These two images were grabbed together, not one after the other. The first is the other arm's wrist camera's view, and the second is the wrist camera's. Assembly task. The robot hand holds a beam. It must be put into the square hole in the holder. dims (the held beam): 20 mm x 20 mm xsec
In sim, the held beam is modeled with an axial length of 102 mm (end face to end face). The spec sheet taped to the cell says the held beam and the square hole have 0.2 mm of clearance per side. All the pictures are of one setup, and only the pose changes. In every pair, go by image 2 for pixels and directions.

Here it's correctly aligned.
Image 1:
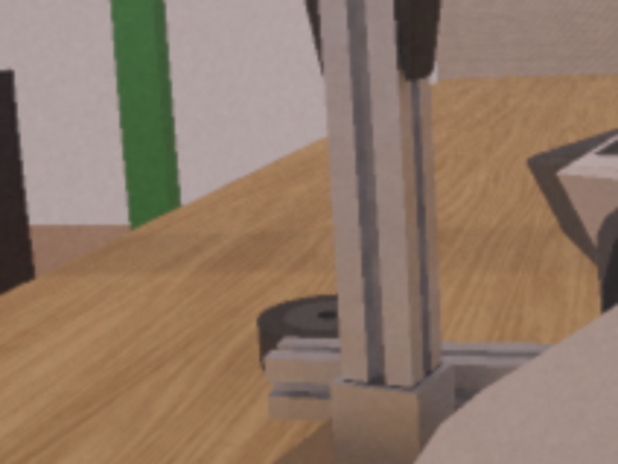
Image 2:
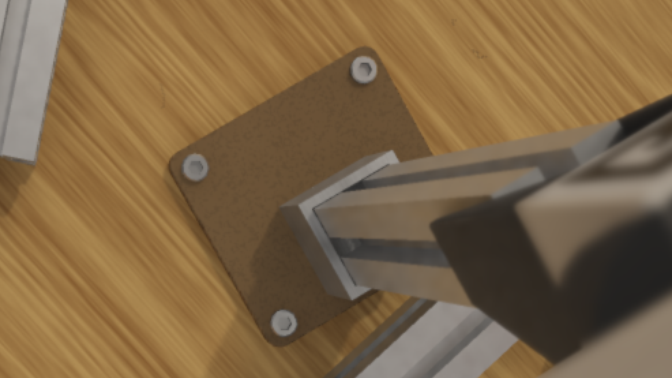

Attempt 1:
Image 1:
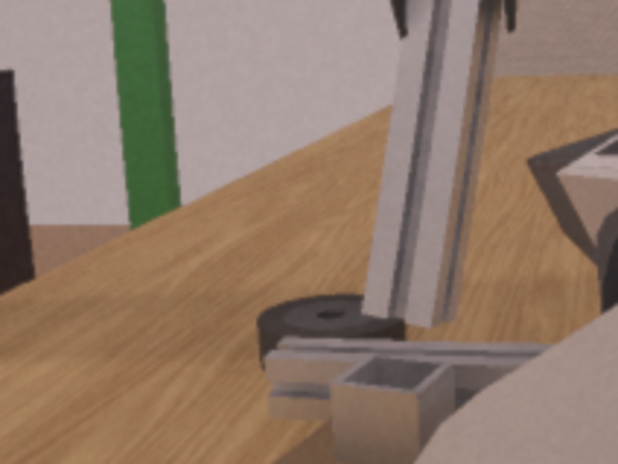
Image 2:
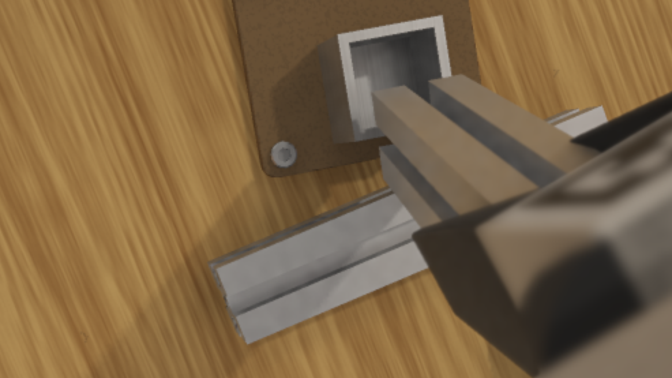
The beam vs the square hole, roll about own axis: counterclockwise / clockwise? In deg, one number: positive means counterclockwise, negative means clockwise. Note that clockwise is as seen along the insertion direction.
1
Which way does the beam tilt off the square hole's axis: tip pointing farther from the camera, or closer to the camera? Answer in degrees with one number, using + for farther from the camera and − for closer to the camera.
8
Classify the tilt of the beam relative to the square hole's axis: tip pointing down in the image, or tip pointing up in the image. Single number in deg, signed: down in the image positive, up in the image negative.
-11
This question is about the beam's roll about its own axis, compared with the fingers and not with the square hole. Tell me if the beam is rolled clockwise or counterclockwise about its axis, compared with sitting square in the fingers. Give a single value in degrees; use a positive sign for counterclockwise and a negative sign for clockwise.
-17
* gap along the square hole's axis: 12.0 mm

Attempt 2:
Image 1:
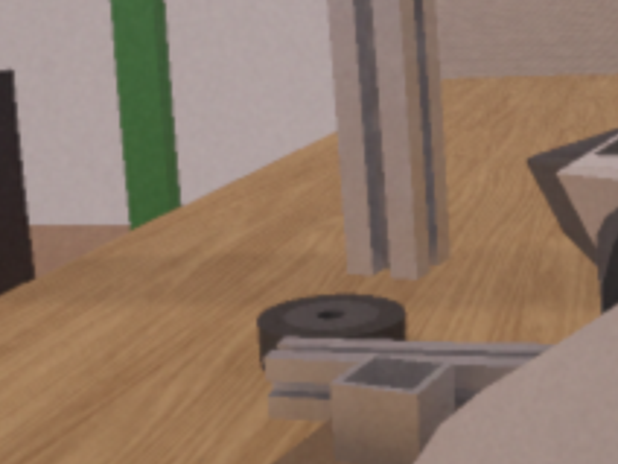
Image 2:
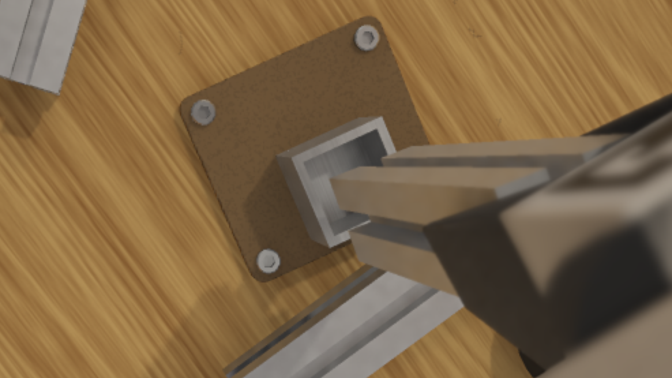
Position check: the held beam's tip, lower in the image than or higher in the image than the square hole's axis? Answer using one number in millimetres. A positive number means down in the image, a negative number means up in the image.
3.5
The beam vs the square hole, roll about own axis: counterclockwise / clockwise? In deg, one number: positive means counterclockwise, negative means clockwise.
-3
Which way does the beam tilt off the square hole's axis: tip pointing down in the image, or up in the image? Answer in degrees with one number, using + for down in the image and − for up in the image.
2
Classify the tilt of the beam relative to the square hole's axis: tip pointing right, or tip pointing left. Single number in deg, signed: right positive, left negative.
1
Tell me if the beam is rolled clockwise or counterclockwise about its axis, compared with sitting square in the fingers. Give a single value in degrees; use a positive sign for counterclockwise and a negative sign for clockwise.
-9
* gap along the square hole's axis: 28.9 mm

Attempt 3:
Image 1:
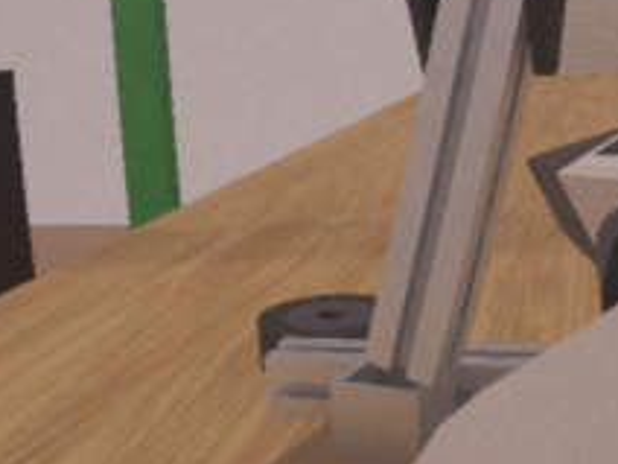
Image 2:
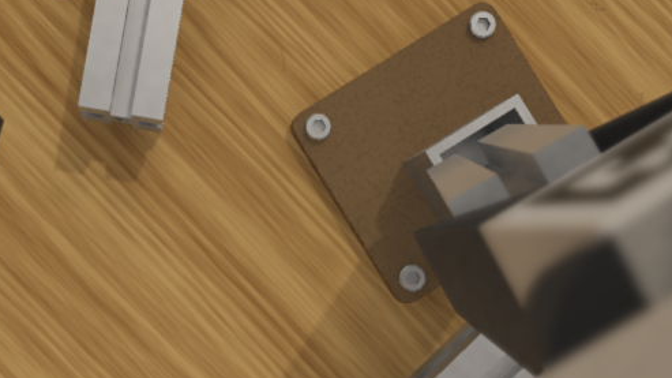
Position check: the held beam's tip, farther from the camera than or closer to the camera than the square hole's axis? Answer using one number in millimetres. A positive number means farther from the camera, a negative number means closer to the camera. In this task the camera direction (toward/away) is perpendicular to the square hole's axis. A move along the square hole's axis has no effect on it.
-4.9
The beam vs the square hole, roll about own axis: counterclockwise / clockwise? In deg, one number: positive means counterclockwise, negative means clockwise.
-2
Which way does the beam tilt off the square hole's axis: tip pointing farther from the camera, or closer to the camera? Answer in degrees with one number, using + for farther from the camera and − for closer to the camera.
15
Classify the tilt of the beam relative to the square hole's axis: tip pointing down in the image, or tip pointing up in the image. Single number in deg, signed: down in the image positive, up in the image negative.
-4
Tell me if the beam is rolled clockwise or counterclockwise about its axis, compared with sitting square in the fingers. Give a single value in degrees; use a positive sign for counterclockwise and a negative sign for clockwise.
0
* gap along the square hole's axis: 3.0 mm

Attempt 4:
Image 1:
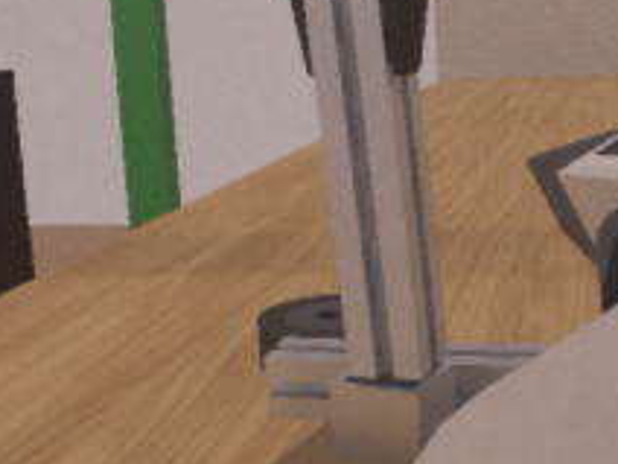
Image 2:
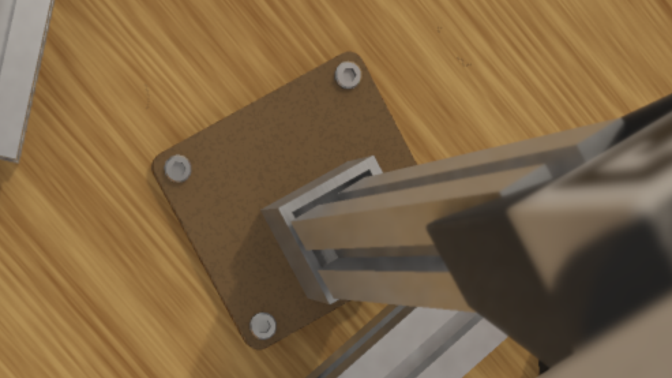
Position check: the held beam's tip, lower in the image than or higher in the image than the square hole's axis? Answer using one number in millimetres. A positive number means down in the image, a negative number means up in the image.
1.8
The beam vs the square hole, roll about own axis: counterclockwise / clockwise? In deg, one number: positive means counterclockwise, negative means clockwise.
1
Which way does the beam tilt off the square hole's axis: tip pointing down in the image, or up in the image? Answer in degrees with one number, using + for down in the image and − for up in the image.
2
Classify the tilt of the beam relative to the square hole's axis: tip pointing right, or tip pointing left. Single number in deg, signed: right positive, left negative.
-4
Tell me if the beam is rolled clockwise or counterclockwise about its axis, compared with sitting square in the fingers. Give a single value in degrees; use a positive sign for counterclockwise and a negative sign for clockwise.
0
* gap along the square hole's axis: 1.9 mm
